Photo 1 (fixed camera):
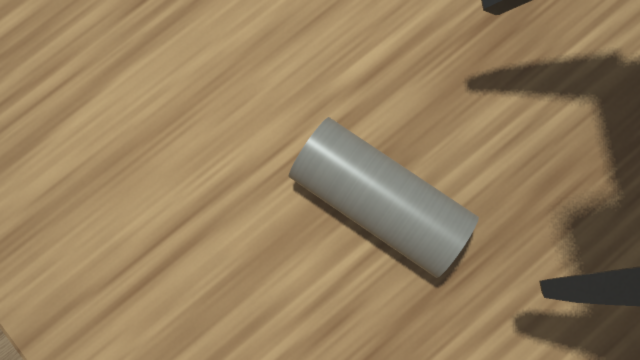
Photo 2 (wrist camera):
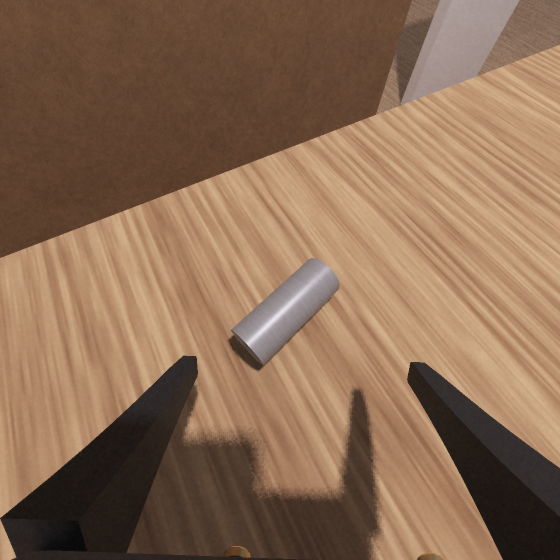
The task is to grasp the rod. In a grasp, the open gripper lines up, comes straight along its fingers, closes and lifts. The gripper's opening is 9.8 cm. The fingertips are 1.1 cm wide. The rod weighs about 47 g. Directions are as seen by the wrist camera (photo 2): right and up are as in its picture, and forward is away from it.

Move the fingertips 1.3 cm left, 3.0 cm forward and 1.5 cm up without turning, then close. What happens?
The fingers miss it, and close on air.

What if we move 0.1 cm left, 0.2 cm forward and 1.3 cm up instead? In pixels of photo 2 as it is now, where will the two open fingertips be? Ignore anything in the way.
[196, 335] and [403, 341]

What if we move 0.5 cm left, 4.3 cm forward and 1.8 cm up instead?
[210, 315] and [368, 319]
